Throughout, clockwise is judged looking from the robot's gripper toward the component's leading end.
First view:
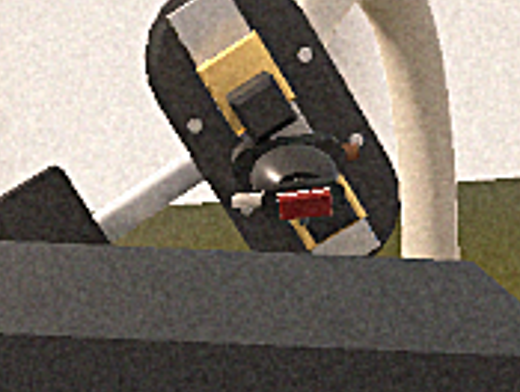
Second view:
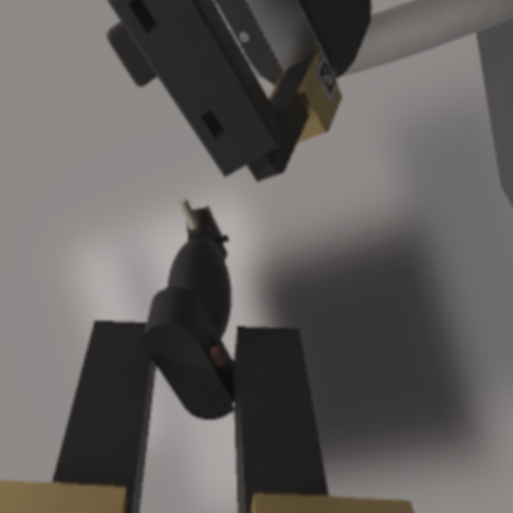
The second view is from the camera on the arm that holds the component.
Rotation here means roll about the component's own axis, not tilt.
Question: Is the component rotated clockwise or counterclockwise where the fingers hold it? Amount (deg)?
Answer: counterclockwise, 26°

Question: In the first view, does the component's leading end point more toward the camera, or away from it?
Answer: toward

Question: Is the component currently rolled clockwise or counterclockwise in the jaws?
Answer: counterclockwise
